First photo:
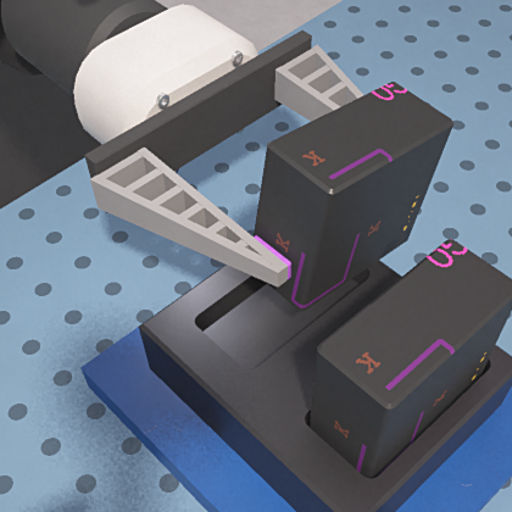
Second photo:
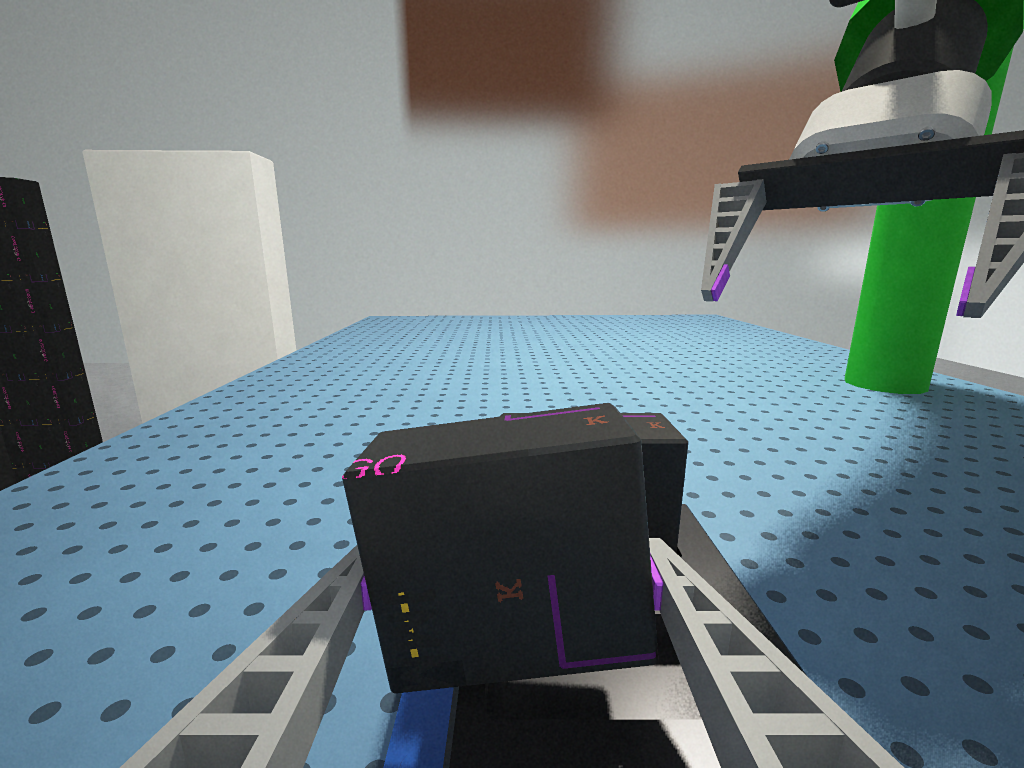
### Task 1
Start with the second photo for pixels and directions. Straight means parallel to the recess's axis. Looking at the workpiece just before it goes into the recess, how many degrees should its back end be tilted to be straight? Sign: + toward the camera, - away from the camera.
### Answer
+2°
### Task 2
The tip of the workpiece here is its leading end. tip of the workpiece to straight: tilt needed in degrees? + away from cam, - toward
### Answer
+2°
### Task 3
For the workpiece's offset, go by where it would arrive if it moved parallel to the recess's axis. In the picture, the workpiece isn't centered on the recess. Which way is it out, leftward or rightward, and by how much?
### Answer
Leftward, 21.6 mm
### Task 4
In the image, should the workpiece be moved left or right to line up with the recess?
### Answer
Right
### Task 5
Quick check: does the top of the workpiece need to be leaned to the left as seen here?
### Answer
No.
